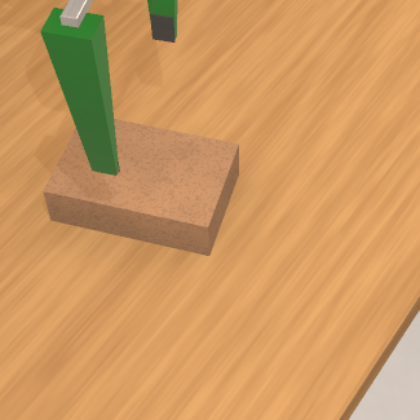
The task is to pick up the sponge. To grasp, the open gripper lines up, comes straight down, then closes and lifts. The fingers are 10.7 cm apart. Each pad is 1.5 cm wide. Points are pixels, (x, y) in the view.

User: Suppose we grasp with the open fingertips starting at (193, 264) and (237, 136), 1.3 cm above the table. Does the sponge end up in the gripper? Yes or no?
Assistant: Yes
